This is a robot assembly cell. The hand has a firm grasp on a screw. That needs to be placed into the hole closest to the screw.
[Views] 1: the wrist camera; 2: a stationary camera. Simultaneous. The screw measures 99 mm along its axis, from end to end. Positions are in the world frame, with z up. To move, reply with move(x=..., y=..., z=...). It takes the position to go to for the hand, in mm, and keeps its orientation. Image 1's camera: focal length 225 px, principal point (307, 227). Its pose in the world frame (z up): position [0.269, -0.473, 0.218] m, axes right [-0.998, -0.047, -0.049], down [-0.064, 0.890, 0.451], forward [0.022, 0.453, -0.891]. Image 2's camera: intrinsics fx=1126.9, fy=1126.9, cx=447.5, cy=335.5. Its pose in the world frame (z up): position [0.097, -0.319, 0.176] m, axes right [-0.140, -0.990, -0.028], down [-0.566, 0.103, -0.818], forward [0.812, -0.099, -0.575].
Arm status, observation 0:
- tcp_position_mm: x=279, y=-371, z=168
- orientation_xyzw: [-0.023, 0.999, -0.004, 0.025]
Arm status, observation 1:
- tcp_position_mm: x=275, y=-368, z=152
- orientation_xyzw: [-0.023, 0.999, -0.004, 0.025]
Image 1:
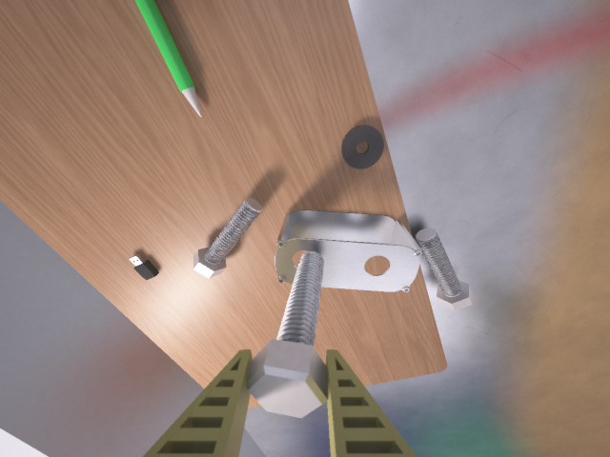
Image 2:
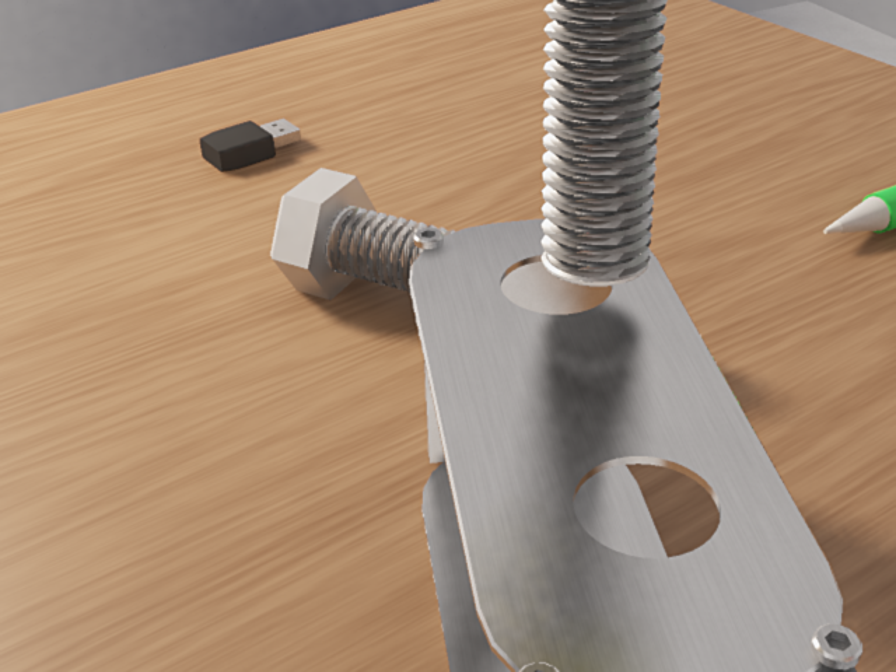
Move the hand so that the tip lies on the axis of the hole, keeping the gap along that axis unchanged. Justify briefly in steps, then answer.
Now at x=275, y=-368, z=152
Move by x=6, y=6, z=0
x: 275 + 6 = 281
y: -368 + 6 = -362
z: 152 + 0 = 152
Answer: move(x=281, y=-362, z=152)

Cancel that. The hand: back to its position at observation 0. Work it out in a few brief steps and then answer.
Now at x=275, y=-368, z=152
Move by x=4, y=-3, z=16
x: 275 + 4 = 279
y: -368 - 3 = -371
z: 152 + 16 = 168
Answer: move(x=279, y=-371, z=168)
